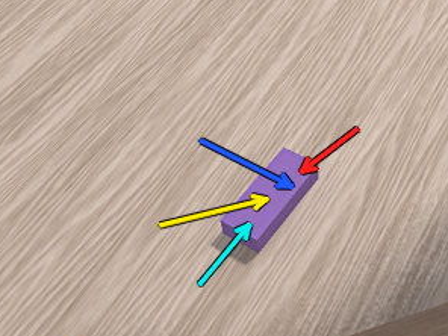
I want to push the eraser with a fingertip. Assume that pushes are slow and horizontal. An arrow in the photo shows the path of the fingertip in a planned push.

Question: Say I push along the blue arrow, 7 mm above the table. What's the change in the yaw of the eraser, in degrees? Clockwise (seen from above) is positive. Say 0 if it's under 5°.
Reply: 36
